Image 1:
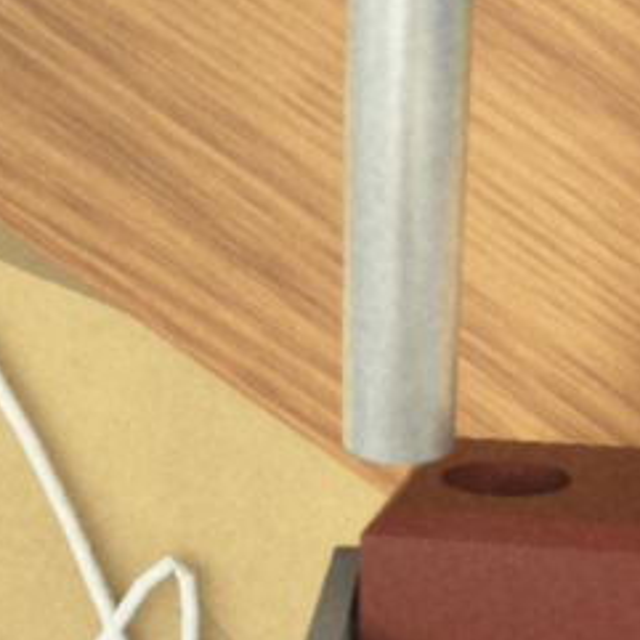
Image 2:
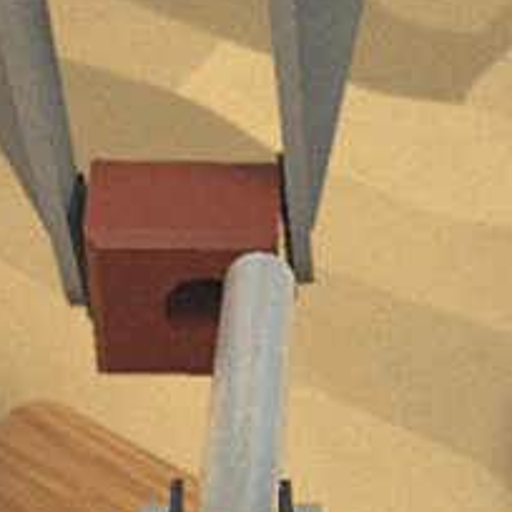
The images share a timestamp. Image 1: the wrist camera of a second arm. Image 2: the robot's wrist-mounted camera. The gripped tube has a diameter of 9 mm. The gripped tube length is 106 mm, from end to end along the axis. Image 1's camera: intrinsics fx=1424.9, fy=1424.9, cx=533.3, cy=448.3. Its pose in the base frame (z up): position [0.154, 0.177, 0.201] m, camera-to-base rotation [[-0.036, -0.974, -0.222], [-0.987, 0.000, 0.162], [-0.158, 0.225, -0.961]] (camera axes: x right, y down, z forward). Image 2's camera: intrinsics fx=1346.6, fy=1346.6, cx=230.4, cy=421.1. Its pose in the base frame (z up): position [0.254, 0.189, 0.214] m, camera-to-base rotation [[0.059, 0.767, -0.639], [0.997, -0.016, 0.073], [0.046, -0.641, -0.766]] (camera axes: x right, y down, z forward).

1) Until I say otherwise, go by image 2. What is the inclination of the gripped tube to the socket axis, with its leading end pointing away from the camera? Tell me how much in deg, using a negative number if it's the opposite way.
+11
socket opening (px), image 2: [204, 308]
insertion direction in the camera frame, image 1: [-0.03, 0.97, 0.25]
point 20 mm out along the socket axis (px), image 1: [511, 246]
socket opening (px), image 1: [505, 477]
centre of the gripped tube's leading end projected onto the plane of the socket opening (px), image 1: [398, 505]
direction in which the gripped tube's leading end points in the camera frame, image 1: [-0.06, 0.90, 0.44]
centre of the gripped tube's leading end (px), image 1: [398, 439]
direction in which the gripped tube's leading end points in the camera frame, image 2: [0.07, -0.61, 0.79]

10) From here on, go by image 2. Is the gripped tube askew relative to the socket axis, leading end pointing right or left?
right
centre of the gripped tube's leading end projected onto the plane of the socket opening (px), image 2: [260, 254]
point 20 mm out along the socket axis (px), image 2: [201, 419]
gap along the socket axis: 5.5 mm
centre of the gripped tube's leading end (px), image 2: [260, 282]

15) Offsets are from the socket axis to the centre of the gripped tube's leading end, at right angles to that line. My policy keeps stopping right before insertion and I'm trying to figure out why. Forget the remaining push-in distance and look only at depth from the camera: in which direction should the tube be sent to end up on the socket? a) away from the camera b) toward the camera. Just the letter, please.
a

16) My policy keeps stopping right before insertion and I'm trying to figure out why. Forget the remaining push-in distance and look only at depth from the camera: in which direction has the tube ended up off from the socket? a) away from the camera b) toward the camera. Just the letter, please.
b

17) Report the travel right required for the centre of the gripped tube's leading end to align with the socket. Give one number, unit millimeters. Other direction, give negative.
-7.3

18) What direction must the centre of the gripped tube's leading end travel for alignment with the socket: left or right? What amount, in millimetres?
left, 7.3 mm
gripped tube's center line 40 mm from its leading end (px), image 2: [241, 486]

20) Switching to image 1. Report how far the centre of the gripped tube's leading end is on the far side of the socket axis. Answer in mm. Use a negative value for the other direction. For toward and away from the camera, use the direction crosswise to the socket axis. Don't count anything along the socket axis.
-8.7

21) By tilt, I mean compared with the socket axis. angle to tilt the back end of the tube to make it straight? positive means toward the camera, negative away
-11°

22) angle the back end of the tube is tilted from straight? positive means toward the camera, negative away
+11°
